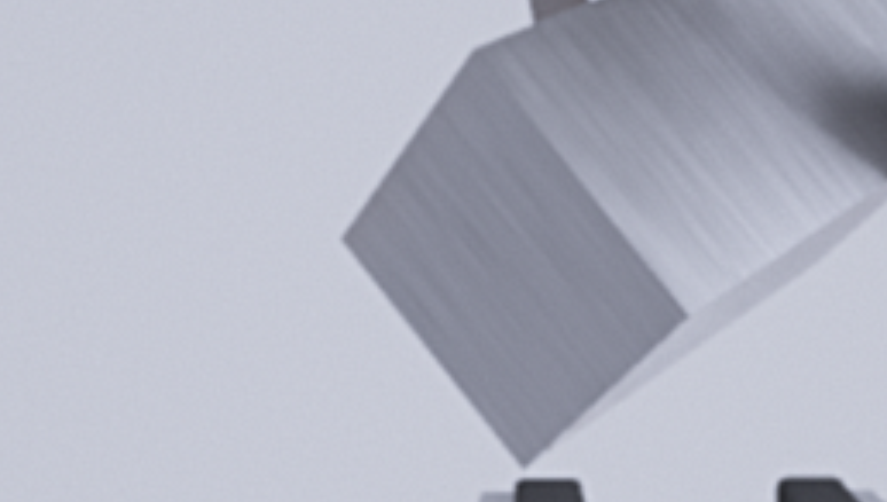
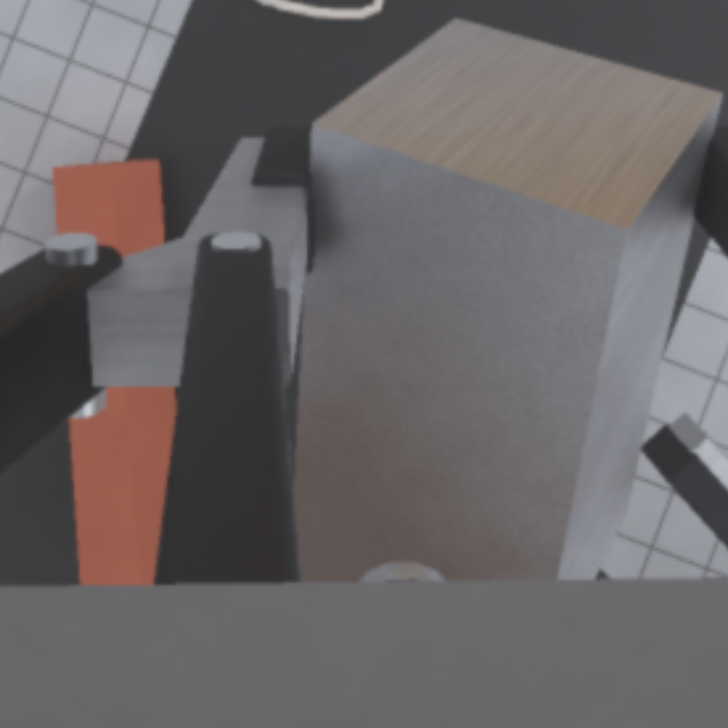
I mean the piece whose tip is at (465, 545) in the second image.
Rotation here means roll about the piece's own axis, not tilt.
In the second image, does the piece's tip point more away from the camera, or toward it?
away
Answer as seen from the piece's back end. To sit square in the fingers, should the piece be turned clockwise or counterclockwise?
counterclockwise
